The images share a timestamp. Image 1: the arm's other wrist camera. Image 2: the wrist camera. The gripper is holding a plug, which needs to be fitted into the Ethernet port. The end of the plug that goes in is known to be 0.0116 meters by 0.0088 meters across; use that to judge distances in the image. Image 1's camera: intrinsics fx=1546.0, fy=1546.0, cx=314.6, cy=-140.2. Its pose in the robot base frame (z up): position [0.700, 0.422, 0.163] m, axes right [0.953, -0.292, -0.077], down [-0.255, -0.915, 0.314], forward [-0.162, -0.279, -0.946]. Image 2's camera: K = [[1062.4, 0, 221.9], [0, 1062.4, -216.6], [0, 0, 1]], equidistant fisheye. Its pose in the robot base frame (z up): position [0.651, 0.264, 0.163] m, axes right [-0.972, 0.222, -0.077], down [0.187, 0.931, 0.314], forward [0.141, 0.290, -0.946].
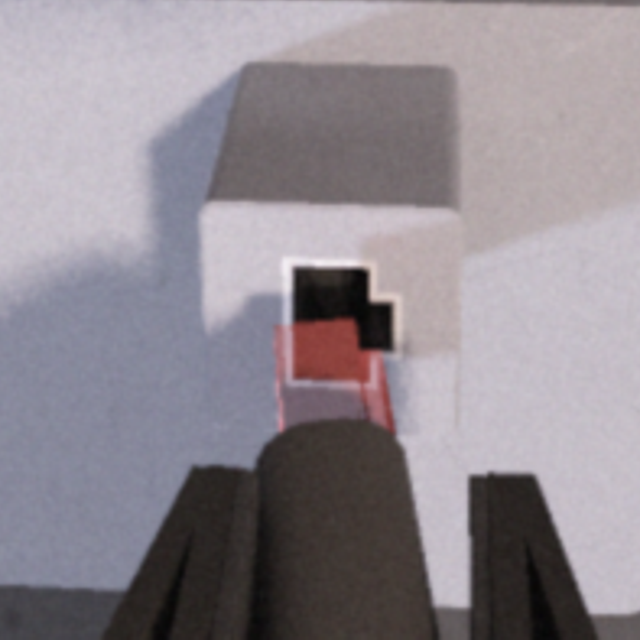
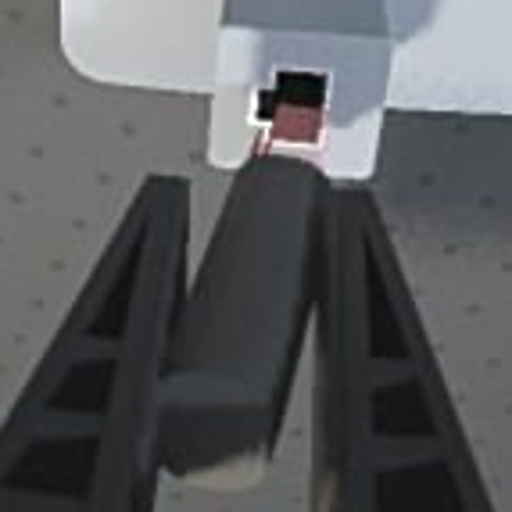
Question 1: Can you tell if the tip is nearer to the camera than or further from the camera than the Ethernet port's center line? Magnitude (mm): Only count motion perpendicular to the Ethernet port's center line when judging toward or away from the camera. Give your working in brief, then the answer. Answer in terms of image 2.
Image 2: tip at (302, 144), Ethernet port at (298, 107)
Image 1: tip at (316, 377), Ethernet port at (330, 324)
Let g be the gap along the axis, d the offset away from image 2's camera, and s the offset to the right in image 2
s ≈ 0.7 mm
In image 2 it looks 4.7 mm out along the axis: 0.58 g + 0.81 d = 4.7
In image 1 it looks 4.4 mm out along the axis: 0.58 g - 0.8 d + 0.15 s = 4.4
Solving: g = 7.8 mm, d = 0.3 mm
Answer: further, 0.3 mm

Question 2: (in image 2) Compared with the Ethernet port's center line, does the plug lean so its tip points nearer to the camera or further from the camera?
further

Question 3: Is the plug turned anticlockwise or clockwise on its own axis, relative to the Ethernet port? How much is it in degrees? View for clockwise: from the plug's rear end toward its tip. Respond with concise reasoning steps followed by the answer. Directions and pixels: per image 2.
Across its tip, its midline runs from (268, 139) to (336, 149)
Matched to the Ethernet port, that would run from (268, 138) to (336, 150)
So it's rolled about 1° anticlockwise
Answer: anticlockwise, 1°
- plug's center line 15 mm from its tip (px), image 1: (331, 511)
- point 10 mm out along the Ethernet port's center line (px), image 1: (322, 396)
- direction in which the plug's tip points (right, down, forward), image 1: [-0.08, -0.36, 0.93]
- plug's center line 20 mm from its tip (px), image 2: (272, 241)
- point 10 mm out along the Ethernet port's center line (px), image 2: (296, 153)
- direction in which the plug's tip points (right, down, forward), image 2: [0.23, -0.25, 0.94]
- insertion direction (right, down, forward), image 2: [0.08, -0.31, 0.95]
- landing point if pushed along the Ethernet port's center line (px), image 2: (302, 109)
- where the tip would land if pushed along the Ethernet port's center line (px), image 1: (323, 322)

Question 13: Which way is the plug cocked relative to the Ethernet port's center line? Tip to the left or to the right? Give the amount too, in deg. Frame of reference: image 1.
left, 9°

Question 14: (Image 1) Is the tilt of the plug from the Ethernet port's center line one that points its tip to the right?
no
